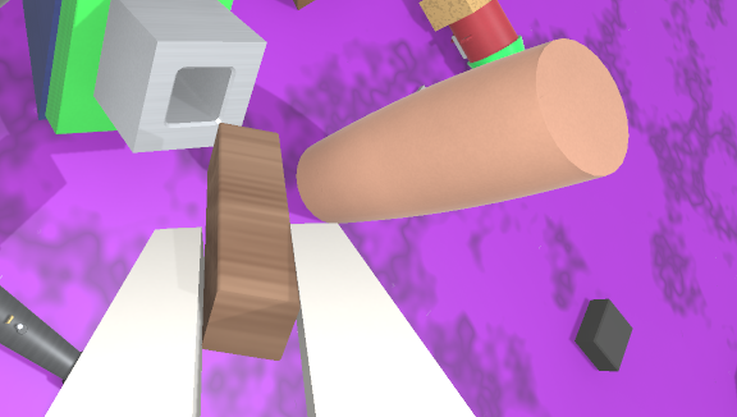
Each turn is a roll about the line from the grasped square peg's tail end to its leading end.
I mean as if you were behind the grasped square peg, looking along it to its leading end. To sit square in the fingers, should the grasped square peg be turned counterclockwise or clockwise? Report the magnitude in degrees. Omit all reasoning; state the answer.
15° counterclockwise
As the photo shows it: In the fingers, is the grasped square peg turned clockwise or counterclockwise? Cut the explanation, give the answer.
Clockwise
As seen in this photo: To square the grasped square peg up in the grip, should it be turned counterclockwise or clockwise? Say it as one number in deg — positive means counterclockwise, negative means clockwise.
15
